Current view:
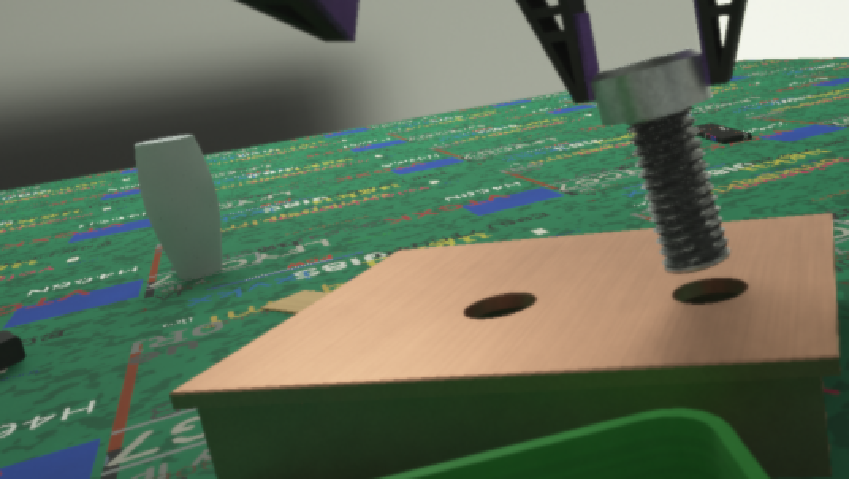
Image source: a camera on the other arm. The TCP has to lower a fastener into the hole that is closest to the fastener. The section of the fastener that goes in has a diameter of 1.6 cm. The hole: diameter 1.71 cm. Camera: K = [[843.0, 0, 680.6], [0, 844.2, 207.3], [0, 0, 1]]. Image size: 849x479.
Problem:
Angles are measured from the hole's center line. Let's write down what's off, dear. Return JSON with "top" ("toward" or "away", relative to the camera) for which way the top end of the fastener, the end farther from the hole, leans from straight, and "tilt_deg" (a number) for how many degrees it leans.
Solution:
{"top": "away", "tilt_deg": 2}
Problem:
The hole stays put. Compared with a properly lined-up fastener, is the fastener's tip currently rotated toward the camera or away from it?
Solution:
The tip is rotated 2° toward the camera.
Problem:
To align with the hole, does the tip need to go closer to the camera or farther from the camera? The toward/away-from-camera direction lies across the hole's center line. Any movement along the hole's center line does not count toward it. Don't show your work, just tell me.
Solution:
Closer
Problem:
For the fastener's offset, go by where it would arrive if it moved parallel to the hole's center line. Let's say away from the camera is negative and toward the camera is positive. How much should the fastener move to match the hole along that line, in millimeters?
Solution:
+4.0 mm
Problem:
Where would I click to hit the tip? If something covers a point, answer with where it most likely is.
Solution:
[697, 262]
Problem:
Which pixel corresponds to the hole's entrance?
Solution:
[710, 290]
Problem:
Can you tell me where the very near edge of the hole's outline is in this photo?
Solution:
[711, 303]
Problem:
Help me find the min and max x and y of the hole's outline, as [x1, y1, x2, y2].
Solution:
[671, 277, 748, 304]
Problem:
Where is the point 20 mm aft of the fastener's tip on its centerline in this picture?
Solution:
[675, 177]
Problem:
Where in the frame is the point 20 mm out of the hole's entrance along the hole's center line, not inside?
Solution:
[698, 203]
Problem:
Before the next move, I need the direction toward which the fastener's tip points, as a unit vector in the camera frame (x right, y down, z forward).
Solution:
[0.25, 0.95, 0.19]
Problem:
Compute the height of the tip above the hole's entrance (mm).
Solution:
5.5
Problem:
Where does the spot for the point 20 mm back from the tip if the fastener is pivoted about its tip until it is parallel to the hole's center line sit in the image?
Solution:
[686, 176]
